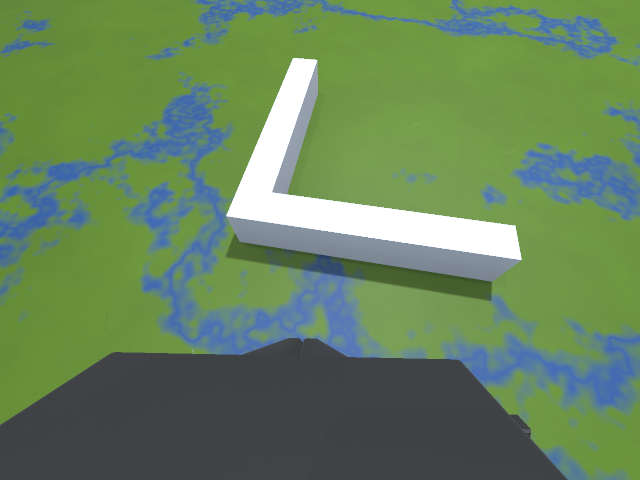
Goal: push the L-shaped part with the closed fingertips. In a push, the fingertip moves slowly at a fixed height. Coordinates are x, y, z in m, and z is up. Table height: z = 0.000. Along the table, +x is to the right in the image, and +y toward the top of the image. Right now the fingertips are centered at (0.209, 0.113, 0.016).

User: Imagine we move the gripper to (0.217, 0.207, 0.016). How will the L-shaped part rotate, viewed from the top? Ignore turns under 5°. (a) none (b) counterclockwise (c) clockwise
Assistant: a
